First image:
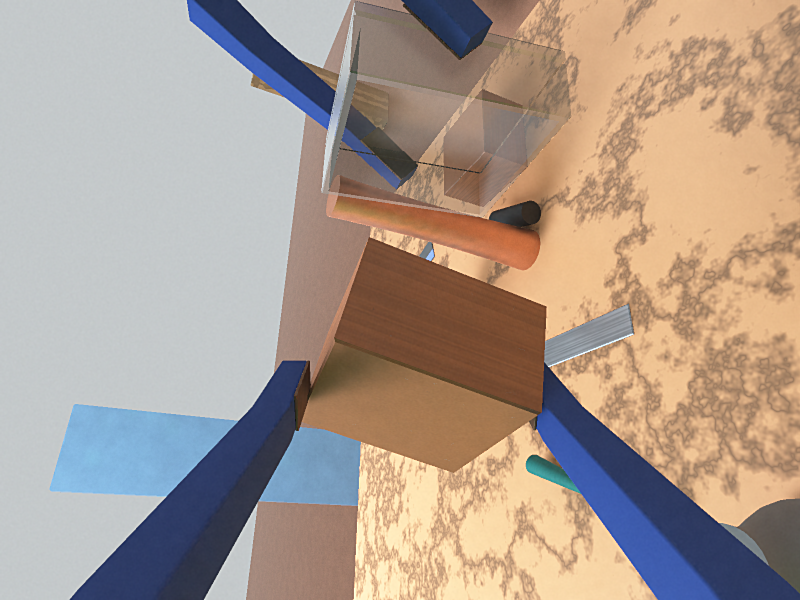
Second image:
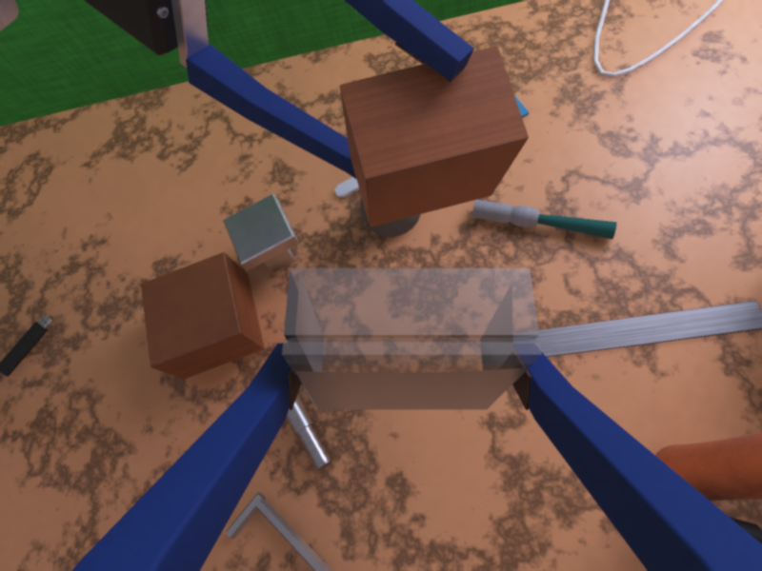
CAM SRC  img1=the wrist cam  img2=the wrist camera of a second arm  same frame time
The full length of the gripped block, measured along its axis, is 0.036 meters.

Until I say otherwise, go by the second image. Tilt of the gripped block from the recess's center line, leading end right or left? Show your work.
Leading end at [438, 189]
30 mm back along its center line: [417, 119]
If it were straight, that would be at [435, 128]
The difference has a component of 17.9 px left
At about 2.51 px/mm, that's 17.9 / 2.51 = 7.1 mm
Its rear end leans asin(7.1 / 30) = 14° that way, so its leading end points right
Final answer: Right
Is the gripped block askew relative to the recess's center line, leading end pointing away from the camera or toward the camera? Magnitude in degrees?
Away, 17°
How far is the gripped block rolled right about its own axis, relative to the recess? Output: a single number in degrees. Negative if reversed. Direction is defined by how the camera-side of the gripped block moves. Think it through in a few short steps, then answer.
Across its leading end, its midline runs from [370, 207] to [506, 172]
Matched to the recess, that would run from [370, 206] to [506, 172]
So it's rolled about 2° left
Final answer: -2
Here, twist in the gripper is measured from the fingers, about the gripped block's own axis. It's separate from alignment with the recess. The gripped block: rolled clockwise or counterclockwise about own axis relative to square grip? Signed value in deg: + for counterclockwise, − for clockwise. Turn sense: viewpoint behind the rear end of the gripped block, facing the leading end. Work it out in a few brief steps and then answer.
Across its leading end, its midline runs from [370, 207] to [506, 172]
Square in the fingers, that would run from [372, 199] to [498, 180]
So it's rolled about 18° clockwise
Final answer: -18
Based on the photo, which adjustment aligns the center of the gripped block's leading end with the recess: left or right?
Left
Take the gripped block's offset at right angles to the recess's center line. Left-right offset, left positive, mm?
-13.7 mm
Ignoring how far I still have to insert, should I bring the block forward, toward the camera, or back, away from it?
I should bring it forward.
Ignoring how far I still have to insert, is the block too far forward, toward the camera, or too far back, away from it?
It's too far back.
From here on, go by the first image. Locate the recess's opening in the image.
[430, 160]
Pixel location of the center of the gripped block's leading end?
[426, 319]
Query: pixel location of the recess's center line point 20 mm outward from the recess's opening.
[429, 213]
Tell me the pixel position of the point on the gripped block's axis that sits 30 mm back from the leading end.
[408, 400]
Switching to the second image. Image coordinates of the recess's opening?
[404, 311]
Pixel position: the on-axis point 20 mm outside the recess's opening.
[403, 257]
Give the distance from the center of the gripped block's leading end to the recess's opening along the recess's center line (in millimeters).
51.3 mm
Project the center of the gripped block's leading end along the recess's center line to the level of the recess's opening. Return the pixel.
[445, 314]
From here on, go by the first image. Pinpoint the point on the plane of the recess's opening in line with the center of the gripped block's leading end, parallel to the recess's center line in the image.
[427, 183]
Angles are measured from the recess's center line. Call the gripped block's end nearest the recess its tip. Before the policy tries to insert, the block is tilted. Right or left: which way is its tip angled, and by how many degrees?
Right, 10 degrees
